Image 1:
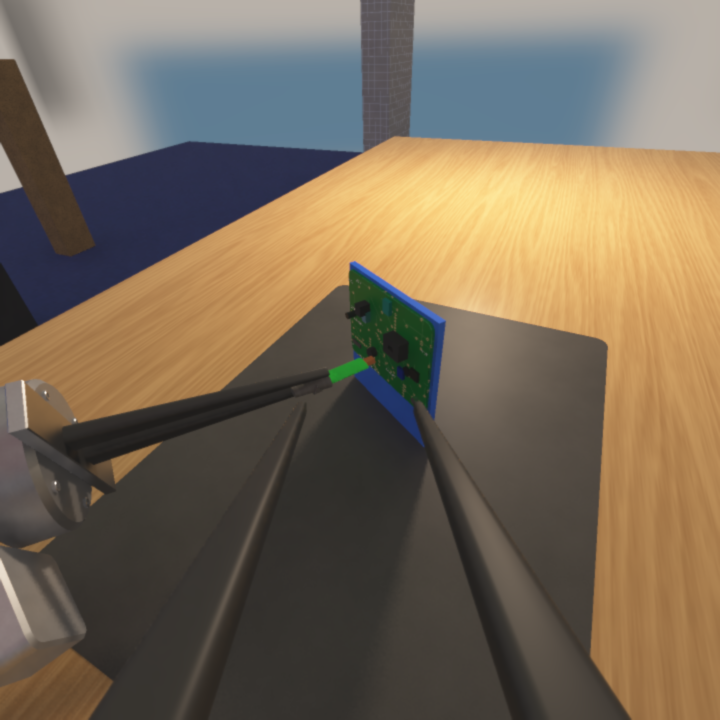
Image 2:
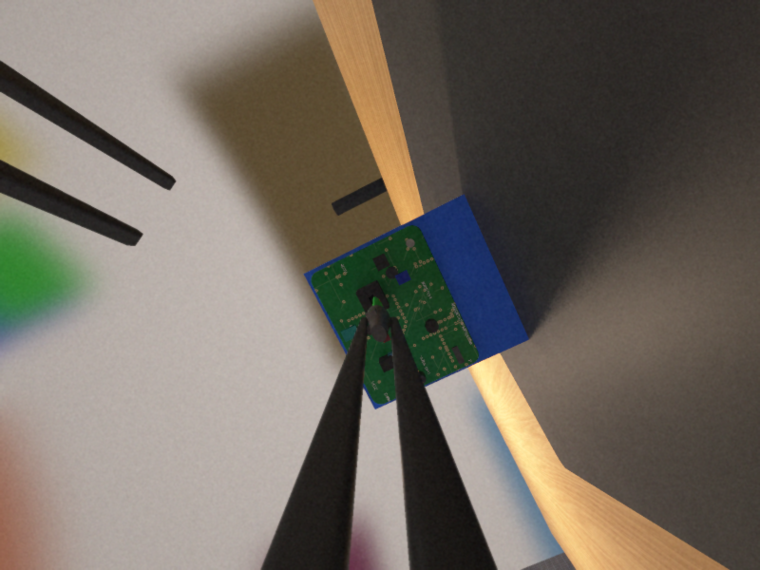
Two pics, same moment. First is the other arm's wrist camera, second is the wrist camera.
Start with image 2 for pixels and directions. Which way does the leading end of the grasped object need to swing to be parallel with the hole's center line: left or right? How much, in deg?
Right, 0.8°
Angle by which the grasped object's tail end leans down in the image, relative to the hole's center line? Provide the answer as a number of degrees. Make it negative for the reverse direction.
-0.4
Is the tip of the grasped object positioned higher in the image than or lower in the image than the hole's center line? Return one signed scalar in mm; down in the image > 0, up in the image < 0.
-0.5
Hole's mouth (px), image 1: [390, 348]
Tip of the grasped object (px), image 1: [373, 358]
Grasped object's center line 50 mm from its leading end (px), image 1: [297, 391]
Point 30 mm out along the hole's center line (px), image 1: [347, 365]
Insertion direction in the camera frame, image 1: [0.85, -0.34, 0.41]
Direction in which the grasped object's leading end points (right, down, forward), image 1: [0.85, -0.36, 0.40]
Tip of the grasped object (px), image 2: [379, 303]
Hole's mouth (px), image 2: [372, 300]
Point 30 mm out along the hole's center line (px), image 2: [370, 313]
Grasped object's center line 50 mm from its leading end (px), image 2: [378, 331]
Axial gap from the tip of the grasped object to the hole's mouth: 11.8 mm
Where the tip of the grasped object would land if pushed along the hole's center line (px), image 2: [379, 299]
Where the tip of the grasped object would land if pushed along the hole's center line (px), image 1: [389, 352]
